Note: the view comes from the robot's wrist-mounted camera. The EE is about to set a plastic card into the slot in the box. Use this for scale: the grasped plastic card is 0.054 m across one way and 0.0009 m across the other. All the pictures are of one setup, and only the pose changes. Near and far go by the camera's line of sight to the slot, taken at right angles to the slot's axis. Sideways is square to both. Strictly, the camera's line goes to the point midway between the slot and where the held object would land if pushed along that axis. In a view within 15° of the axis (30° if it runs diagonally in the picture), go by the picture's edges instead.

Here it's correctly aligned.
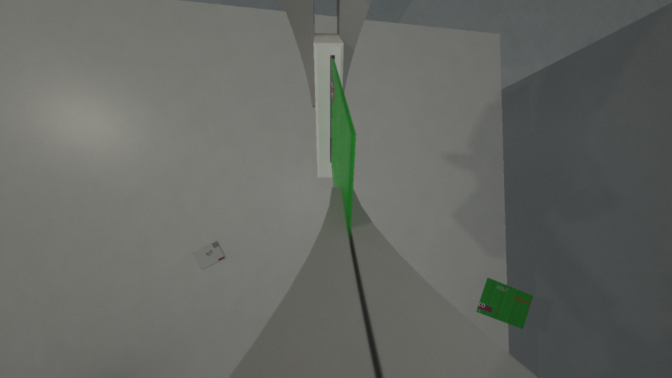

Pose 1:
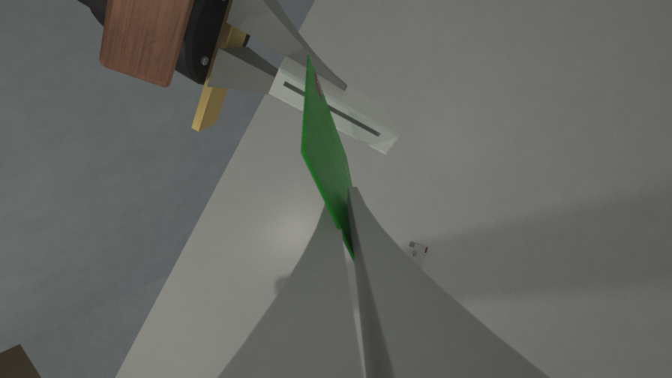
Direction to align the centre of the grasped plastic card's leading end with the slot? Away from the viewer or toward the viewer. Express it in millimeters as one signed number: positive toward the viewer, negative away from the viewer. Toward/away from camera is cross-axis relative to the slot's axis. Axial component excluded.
-1.6

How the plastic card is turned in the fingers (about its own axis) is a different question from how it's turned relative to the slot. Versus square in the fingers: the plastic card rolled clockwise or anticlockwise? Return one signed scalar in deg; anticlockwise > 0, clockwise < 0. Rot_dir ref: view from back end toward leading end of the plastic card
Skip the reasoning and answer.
20

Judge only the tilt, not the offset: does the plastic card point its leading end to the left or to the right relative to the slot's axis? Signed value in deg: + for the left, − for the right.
0

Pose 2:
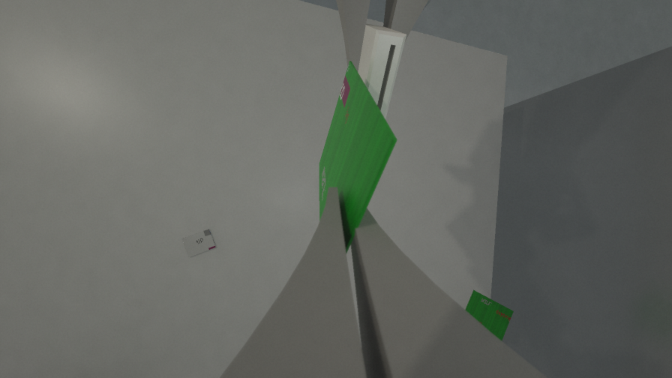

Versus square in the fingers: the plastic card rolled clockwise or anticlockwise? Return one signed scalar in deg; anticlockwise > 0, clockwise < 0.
-16

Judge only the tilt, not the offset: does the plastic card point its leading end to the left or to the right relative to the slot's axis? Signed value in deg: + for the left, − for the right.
0

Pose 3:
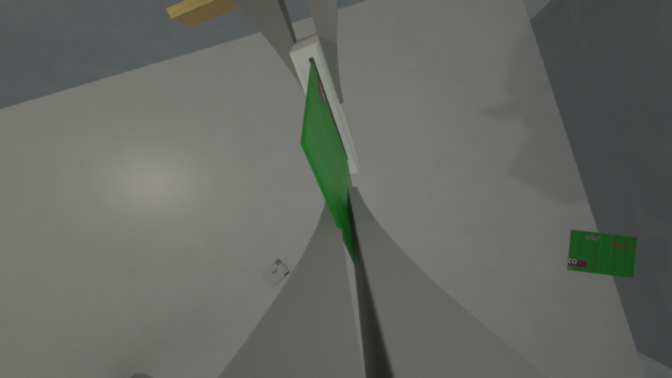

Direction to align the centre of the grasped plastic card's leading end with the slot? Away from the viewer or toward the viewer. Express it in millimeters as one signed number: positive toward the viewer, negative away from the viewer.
0.6

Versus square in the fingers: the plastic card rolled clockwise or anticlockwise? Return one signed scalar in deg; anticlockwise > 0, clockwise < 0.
19

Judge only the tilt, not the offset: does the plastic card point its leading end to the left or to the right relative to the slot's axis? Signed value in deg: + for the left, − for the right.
0
